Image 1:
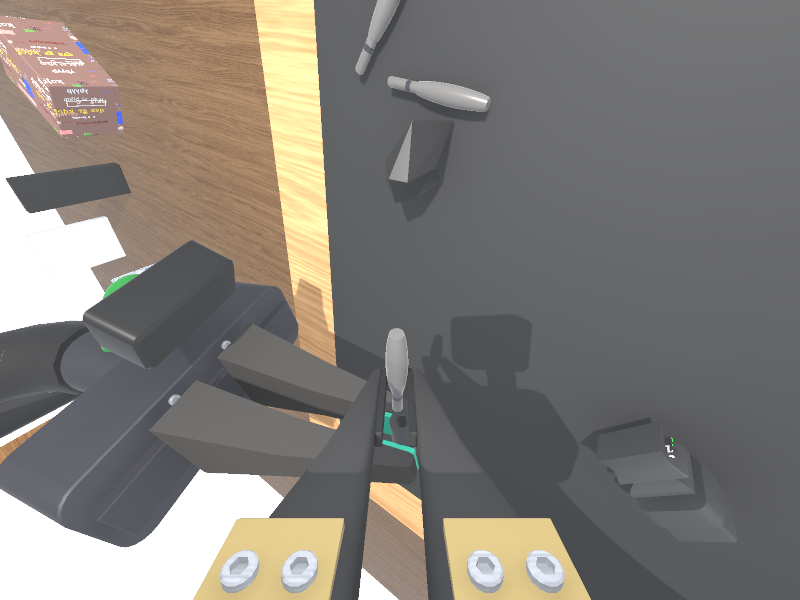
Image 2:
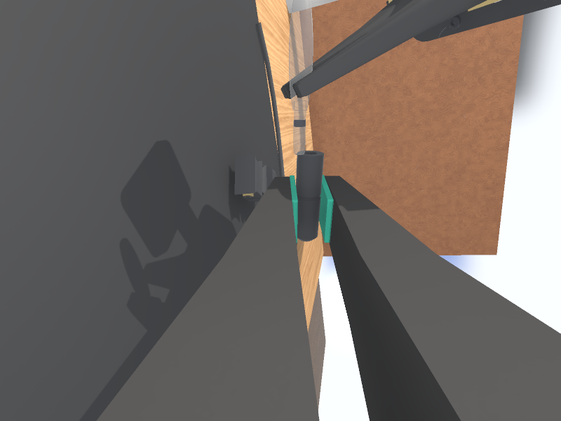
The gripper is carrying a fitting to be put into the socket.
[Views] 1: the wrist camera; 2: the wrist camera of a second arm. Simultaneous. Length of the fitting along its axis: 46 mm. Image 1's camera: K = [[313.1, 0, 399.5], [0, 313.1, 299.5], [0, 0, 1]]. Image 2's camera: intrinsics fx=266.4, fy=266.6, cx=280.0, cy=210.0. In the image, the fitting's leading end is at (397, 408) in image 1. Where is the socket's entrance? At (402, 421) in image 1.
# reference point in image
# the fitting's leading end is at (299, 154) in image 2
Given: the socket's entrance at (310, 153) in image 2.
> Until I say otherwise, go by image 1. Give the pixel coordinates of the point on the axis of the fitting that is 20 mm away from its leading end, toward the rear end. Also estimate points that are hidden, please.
(397, 381)

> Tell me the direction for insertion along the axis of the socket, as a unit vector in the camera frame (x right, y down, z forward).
[0.05, 0.72, 0.69]

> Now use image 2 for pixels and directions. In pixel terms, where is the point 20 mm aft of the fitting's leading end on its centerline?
(300, 92)

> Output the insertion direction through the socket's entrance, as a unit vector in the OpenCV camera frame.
[-0.01, 0.92, 0.40]

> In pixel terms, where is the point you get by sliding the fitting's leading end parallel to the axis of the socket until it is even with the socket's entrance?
(299, 154)

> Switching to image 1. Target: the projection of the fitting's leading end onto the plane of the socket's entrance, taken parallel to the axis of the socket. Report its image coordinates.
(397, 408)

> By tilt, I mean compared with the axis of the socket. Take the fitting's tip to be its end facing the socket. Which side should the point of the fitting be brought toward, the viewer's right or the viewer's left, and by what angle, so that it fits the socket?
The viewer's right, 3°

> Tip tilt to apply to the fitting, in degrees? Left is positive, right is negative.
-3°

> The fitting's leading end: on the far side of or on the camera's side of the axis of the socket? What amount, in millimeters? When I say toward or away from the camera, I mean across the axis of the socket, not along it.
5 mm to the far side

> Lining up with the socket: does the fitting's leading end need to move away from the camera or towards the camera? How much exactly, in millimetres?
5 mm towards
